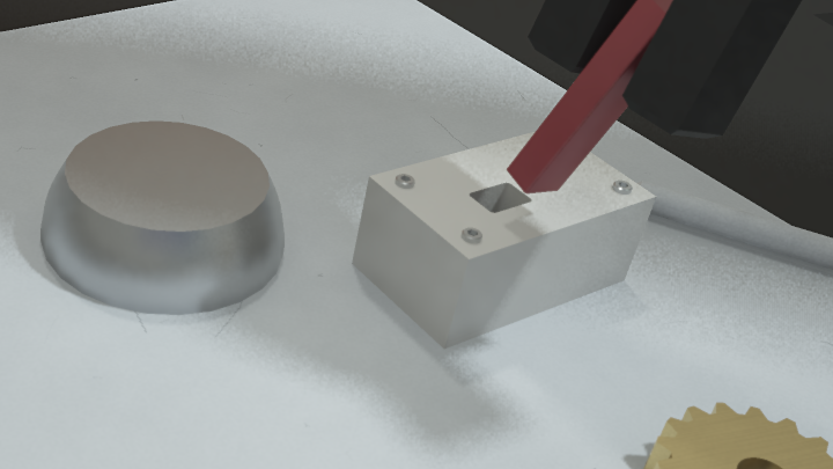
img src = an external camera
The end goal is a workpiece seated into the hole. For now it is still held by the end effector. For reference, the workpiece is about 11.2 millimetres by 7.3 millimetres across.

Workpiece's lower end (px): (532, 179)
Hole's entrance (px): (500, 197)
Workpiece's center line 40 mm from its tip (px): (655, 27)
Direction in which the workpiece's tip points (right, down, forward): [-0.42, 0.64, 0.64]
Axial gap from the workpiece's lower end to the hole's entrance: 8.6 mm
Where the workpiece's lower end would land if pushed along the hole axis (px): (522, 213)
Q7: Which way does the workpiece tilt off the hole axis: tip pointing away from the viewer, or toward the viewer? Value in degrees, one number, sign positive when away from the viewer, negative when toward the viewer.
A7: 1
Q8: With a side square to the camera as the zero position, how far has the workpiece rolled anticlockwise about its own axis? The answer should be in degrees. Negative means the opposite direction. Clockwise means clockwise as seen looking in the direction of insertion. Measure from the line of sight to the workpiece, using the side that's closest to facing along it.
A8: -27
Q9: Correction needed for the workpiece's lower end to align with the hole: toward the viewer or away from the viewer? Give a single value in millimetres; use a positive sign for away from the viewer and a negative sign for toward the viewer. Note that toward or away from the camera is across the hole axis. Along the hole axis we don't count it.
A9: 4.3
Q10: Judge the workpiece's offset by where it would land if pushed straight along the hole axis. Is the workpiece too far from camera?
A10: No
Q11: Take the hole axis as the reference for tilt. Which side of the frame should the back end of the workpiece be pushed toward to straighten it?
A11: Left
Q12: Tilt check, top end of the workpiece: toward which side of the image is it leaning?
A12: Right
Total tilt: 19 degrees
